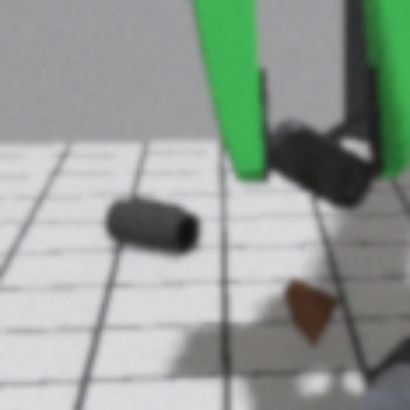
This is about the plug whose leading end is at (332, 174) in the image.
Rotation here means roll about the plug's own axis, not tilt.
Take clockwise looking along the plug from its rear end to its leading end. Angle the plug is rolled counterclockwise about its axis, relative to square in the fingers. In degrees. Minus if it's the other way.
+31.0
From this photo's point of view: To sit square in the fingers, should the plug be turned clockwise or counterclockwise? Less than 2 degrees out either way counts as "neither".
counterclockwise
